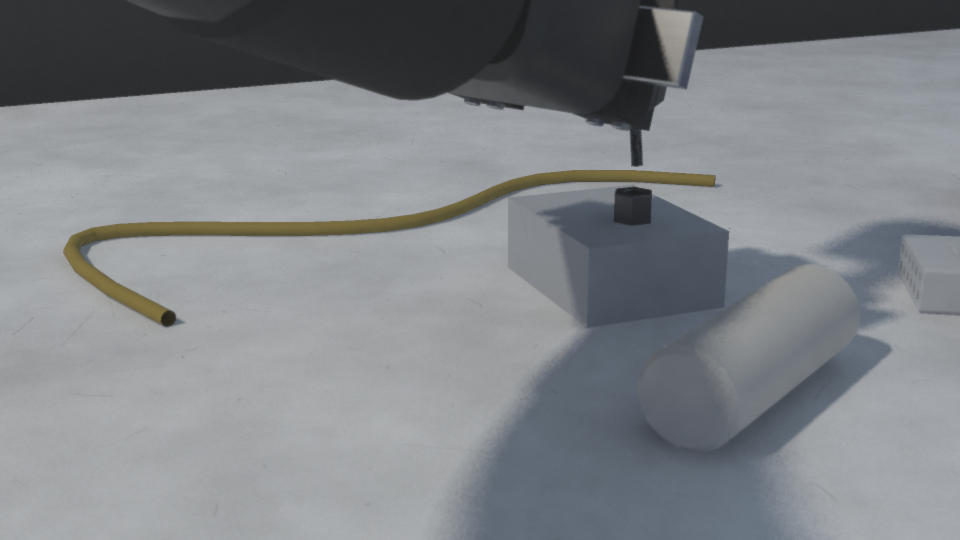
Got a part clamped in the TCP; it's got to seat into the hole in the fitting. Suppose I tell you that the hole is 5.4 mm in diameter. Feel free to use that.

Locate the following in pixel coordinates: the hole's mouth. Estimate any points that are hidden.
(633, 191)
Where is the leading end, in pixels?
(637, 165)
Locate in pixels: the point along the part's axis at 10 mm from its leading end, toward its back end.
(635, 134)
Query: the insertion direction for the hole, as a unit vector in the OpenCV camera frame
[0.00, 0.95, 0.31]
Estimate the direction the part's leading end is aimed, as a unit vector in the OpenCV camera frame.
[0.08, 0.96, 0.26]
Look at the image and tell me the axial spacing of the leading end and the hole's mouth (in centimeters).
0.9 cm
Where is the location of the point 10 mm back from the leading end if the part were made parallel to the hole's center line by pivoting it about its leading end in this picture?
(638, 134)
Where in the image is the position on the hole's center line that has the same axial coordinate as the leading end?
(634, 165)
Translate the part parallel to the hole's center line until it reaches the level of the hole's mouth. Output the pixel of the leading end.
(636, 192)
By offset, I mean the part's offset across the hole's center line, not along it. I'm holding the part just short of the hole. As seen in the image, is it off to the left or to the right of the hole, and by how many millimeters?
To the right, 1 mm
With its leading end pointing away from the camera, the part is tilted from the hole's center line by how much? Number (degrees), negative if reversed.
-3
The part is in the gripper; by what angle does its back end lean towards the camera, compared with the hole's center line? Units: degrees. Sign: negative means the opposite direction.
-3
